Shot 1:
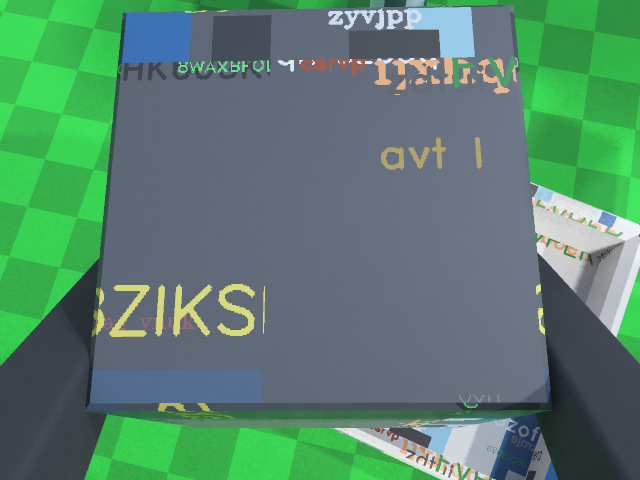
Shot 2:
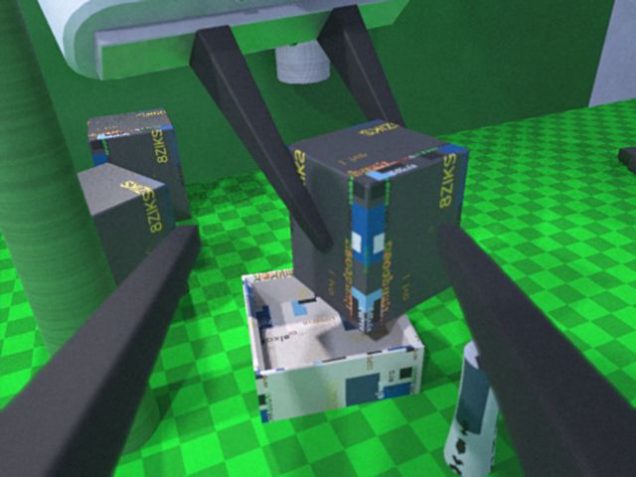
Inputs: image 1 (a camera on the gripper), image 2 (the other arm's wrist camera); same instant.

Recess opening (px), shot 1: (454, 305)
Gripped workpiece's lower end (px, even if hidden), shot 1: (327, 301)
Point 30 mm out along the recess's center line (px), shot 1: (487, 262)
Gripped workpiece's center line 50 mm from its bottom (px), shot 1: (318, 211)
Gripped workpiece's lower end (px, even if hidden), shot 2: (370, 282)
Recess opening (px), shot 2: (323, 306)
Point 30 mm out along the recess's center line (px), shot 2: (320, 238)
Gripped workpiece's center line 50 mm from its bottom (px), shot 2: (373, 165)
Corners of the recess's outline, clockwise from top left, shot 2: (250, 278), (368, 261), (411, 340), (264, 366)
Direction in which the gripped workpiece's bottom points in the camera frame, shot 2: [0.03, 0.86, 0.51]
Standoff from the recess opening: 1.0 mm
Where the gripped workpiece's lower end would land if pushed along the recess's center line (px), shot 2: (370, 284)
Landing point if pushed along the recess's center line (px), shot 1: (327, 302)
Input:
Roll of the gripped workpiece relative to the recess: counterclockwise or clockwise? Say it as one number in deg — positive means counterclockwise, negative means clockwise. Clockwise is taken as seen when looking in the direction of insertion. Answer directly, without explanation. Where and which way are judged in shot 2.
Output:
24
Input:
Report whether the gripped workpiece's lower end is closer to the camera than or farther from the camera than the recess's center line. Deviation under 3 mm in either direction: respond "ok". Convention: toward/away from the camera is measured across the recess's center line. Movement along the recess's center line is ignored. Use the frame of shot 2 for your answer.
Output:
Farther
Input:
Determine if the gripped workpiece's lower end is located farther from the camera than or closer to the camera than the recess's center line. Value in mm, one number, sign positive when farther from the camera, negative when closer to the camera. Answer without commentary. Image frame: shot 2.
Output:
14.1
